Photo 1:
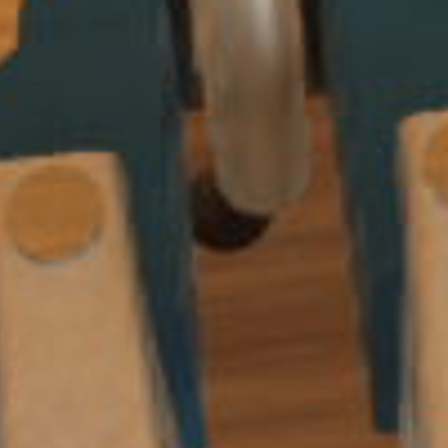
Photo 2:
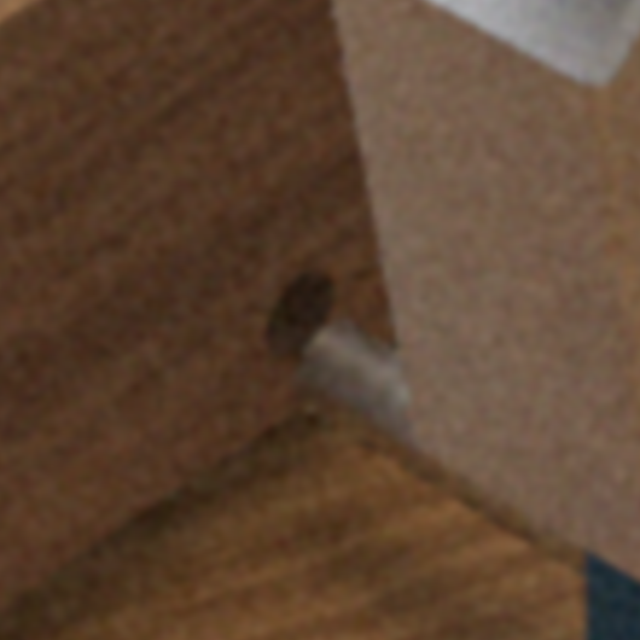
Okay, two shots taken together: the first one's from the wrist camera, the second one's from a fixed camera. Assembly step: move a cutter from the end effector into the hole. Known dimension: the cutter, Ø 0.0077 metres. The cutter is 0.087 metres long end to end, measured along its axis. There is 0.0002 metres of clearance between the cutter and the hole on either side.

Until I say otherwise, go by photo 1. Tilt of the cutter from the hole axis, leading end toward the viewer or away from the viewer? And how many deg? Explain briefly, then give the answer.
If it were straight, the cutter would be seen about 27° from end-on
It's seen about 27° from end-on
Its back end leans 27 - 27 = 0°
So: 0 degrees
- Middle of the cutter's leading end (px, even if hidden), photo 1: (262, 174)
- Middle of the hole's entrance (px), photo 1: (227, 207)
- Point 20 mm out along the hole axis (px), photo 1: (210, 89)
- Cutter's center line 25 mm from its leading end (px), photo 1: (245, 13)
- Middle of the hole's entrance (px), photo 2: (300, 314)
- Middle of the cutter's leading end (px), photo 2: (319, 361)
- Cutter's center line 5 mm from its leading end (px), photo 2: (365, 388)
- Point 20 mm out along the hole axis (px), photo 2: (484, 423)
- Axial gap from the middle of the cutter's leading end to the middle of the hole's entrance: 5.2 mm
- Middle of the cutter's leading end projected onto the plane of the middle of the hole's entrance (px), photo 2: (271, 332)
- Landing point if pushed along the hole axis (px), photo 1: (265, 203)
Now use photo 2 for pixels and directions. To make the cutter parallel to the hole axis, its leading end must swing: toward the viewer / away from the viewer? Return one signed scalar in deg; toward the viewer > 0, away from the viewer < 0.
0
